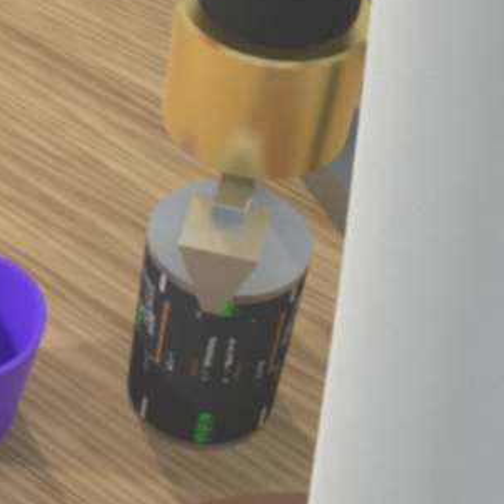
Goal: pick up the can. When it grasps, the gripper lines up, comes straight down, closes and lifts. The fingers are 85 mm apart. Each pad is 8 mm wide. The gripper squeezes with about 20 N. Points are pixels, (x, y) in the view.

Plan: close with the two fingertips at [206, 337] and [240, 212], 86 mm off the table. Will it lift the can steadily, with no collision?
Yes.
